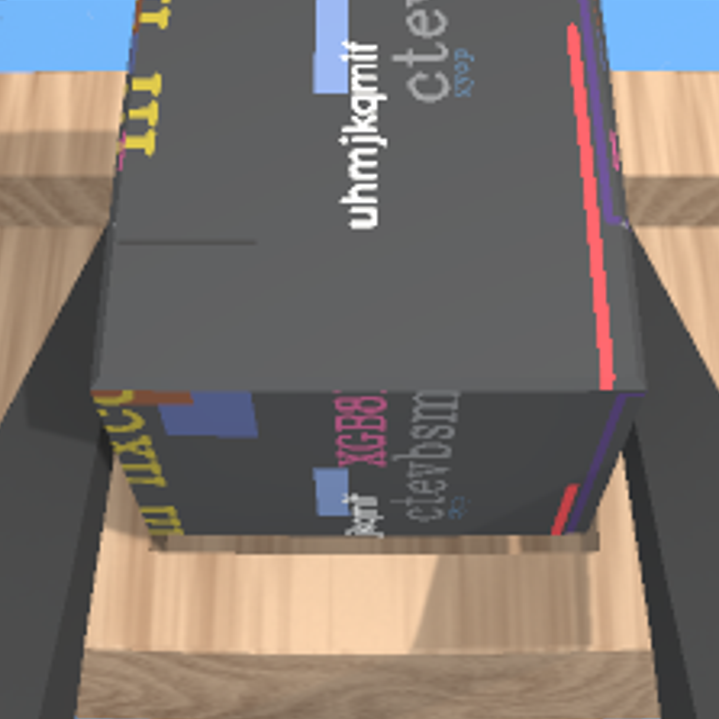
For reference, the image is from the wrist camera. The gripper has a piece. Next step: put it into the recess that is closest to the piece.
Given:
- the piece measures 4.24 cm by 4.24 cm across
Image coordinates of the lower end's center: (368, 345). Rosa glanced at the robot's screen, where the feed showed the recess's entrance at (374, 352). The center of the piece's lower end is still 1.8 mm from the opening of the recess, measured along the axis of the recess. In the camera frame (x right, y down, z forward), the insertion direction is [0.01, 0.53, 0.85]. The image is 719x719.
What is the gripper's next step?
It's lined up and straight, so push it straight in.

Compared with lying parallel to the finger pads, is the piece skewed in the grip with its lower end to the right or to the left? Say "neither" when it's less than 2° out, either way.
neither
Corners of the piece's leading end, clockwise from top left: (186, 181), (551, 181), (577, 529), (159, 528)
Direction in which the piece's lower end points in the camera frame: [0.01, 0.54, 0.84]
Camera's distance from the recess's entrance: 14.7 cm
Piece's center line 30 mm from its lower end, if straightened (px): (368, 186)
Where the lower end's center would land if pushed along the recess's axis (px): (368, 353)
